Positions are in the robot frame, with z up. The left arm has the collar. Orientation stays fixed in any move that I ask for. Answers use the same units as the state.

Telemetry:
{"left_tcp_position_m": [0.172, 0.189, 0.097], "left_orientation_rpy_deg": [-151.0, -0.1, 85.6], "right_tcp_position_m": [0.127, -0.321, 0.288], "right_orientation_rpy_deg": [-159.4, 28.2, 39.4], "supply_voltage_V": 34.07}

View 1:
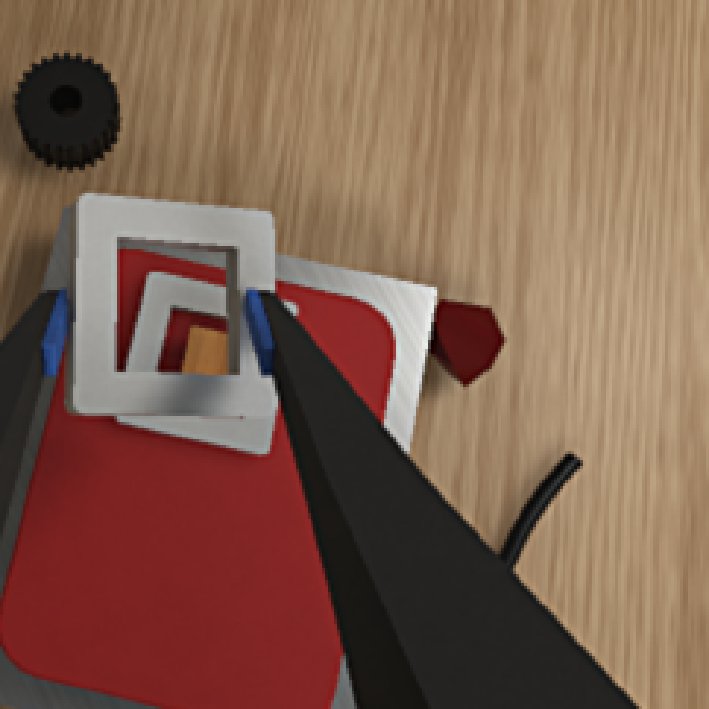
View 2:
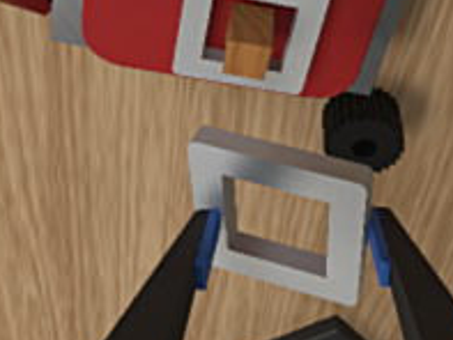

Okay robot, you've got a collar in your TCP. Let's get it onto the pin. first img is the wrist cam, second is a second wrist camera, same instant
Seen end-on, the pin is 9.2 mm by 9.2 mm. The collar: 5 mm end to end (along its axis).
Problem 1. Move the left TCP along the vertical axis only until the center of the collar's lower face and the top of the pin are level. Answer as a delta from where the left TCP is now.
[0.000, 0.000, -0.040]
